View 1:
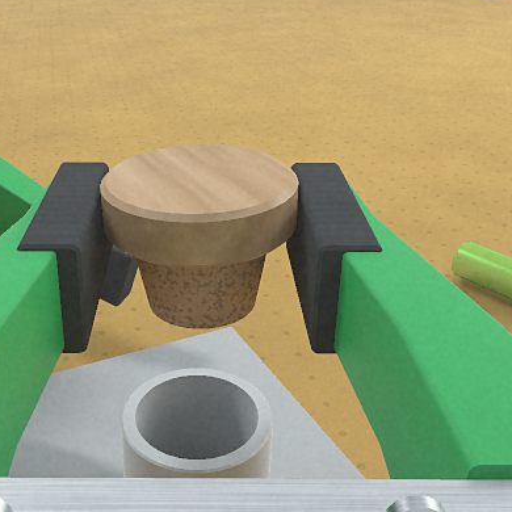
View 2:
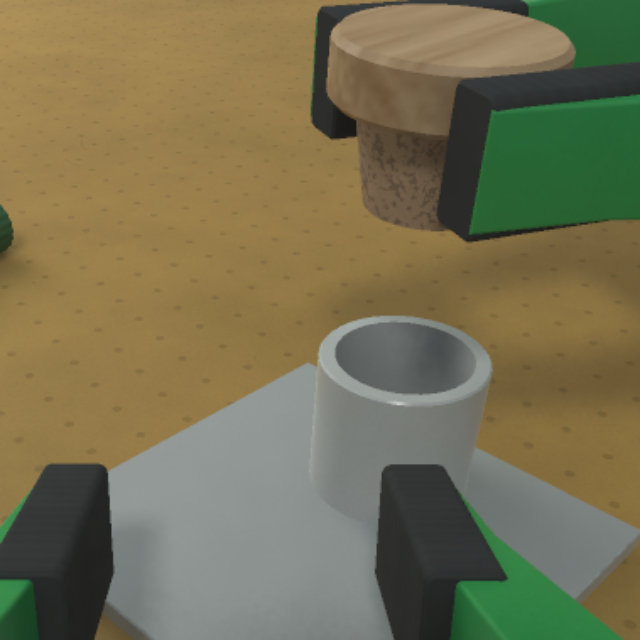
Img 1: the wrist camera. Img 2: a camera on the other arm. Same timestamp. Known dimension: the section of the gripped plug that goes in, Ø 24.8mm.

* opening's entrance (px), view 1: (196,414)
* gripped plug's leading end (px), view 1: (202,298)
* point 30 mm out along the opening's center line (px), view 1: (197,287)
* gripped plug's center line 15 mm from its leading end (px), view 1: (200,227)
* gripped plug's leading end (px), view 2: (424,203)
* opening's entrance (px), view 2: (405,356)
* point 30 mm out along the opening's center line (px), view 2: (429,191)
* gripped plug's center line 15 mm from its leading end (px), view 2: (440,107)
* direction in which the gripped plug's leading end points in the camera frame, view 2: [-0.02, 0.74, 0.67]
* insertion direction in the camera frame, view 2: [-0.01, 0.76, 0.65]
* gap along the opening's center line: 27.7 mm
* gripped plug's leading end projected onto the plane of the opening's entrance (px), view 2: (403,353)
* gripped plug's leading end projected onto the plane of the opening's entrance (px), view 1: (201,414)
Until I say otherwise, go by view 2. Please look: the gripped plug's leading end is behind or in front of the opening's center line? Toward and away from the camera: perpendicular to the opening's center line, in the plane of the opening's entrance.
behind
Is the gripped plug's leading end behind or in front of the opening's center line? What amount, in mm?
0.9 mm behind
